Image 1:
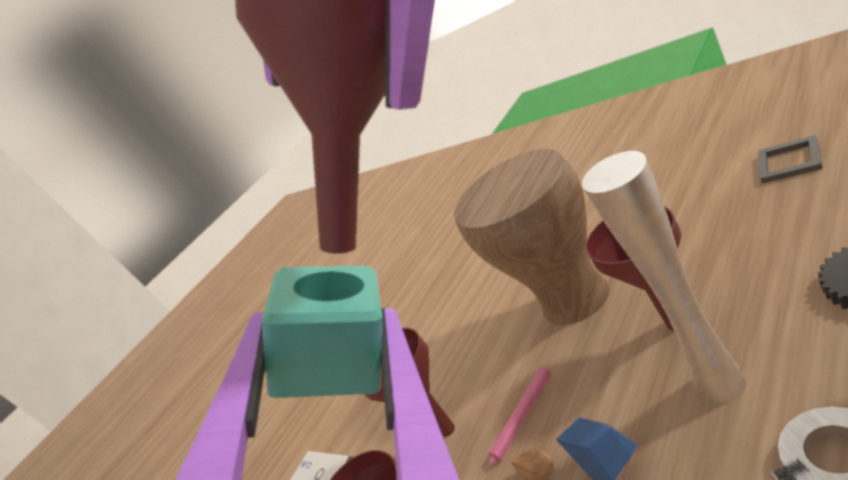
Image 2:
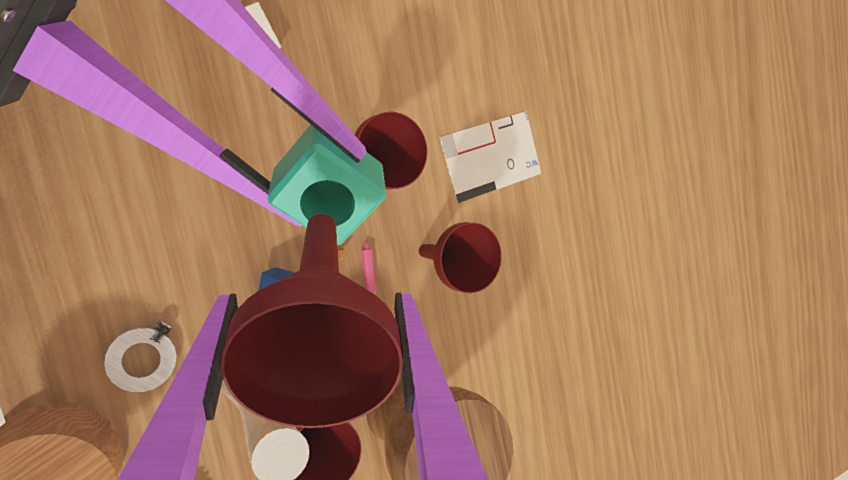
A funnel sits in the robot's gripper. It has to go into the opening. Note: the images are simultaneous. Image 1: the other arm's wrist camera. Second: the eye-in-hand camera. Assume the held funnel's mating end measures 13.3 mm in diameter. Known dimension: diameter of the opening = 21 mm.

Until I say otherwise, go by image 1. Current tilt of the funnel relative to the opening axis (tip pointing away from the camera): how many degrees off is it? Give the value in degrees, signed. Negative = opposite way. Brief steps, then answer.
If it were straight, the funnel would be seen about 68° from end-on
It's seen about 68° from end-on
Its tail end leans 68 - 68 = 0°
So: 0
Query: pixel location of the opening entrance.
(329, 285)
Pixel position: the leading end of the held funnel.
(337, 247)
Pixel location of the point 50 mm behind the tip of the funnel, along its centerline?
(335, 68)
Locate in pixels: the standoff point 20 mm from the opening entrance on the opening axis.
(327, 222)
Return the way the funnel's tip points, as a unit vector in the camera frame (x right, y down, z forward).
[-0.04, 0.93, 0.35]
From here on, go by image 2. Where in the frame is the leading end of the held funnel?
(321, 226)
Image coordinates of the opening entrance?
(327, 204)
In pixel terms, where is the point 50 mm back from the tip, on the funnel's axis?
(316, 316)
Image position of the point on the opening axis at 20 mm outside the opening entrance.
(326, 232)
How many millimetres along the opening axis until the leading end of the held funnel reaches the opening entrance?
12.4 mm
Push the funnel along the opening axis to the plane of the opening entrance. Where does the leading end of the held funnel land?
(322, 208)
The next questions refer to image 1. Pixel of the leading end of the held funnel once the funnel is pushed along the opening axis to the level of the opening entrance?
(338, 285)
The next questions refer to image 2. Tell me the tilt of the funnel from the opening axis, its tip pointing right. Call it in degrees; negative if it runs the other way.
0
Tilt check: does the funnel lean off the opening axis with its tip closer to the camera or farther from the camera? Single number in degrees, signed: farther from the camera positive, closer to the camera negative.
0
